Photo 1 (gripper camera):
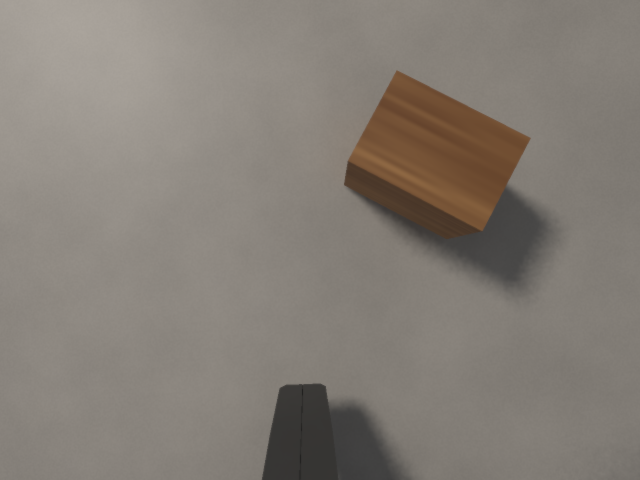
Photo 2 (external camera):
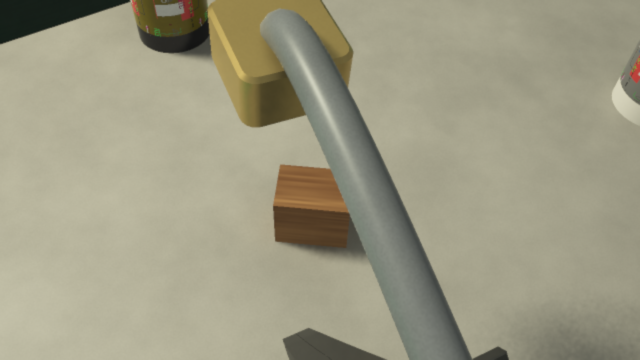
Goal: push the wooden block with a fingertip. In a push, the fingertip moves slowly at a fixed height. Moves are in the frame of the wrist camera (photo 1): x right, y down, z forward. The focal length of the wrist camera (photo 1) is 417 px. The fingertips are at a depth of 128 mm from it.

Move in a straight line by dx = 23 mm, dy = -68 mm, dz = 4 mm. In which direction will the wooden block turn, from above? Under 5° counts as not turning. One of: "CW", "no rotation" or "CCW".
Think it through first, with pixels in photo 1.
The push goes from [303, 389] to [377, 169].
In photo 1, it goes mostly up.
The center of mass is at [424, 164].
The push's line passes left of the center of mass.
Pushing up, left of the center of mass, turns it clockwise.
Answer: CW
